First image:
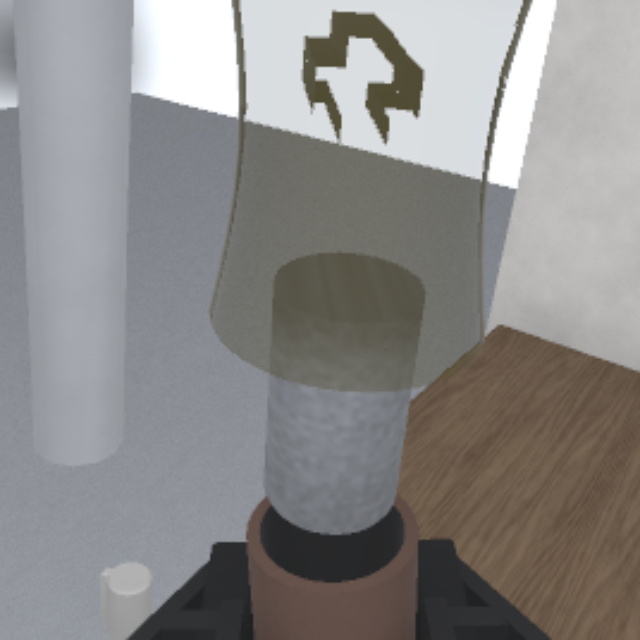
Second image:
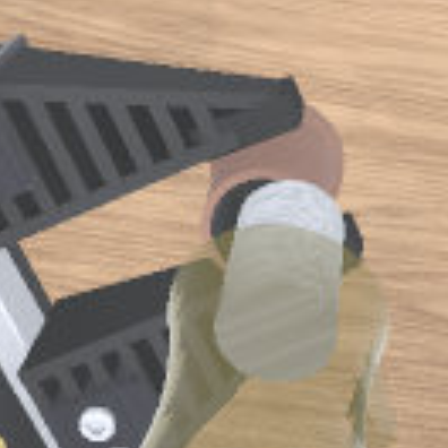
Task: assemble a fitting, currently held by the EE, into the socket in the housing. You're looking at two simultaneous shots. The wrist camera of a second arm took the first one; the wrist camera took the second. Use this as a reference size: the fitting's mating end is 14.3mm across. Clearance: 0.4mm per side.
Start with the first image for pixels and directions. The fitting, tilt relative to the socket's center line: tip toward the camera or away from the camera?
away

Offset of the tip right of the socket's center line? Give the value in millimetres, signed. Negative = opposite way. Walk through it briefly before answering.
Tip at [329, 488], socket at [332, 528]
Gap along the axis ≈ 1.9 mm
Pushed straight in, it lands at [329, 502]
Its miss has a component of 1.7 px left
Scale that way ≈ 9.34 px/mm
Offset = 1.7 / 9.34 = 0.2 mm
Answer: -0.2

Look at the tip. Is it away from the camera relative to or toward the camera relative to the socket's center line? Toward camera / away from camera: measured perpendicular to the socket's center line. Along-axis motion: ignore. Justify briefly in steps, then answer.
The first image: tip at [329, 488], socket at [332, 528]
The second image: tip at [291, 224], socket at [265, 229]
Let g be the gap along the axis, d the offset away from the first image's camera, and s the offset to the right in the first image
s ≈ -0.2 mm
In the first image it looks 4.1 mm out along the axis: 0.75 g + 0.66 d = 4.1
In the second image it looks -1.3 mm out along the axis: 0.43 g - 0.49 d + 0.76 s = -1.3
Solving: g = 1.9 mm, d = 4.0 mm
Answer: away
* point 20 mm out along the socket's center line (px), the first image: [328, 361]
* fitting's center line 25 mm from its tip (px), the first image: [349, 283]
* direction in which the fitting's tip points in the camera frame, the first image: [-0.06, 0.89, 0.46]
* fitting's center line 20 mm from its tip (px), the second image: [278, 309]
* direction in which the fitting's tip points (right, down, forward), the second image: [0.12, -0.51, 0.85]
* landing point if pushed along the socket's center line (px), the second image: [292, 218]
